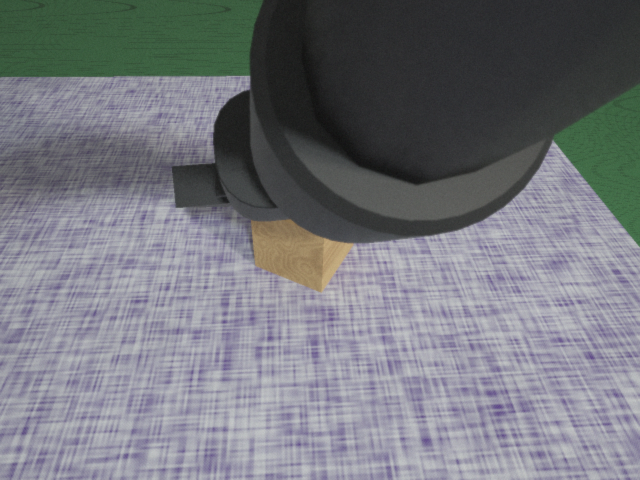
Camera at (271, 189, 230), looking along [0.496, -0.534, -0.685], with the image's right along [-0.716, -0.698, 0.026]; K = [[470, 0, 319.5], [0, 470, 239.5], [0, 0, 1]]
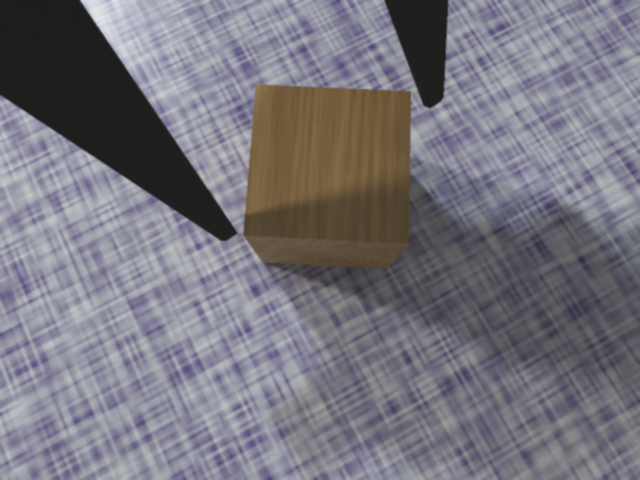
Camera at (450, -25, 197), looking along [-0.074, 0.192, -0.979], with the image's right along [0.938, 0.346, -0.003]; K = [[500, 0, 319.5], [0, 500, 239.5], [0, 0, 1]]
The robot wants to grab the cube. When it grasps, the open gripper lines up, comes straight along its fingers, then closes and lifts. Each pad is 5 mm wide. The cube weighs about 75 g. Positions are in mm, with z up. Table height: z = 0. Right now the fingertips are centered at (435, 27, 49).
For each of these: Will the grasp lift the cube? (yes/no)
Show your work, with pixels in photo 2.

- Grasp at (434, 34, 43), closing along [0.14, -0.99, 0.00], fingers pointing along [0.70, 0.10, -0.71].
Open fingertips: (313, 260) and (358, 56)
Their height above the table: 43 mm
Way in: clear.
The fingers overlap it by 12 mm from their tips.
Width at the pads: 50 mm
Once gripped, the pads press on it about 10° from head-on.
Weight: about 75 g
Center of mass: (328, 186)
The pads can hold that.
Answer: yes
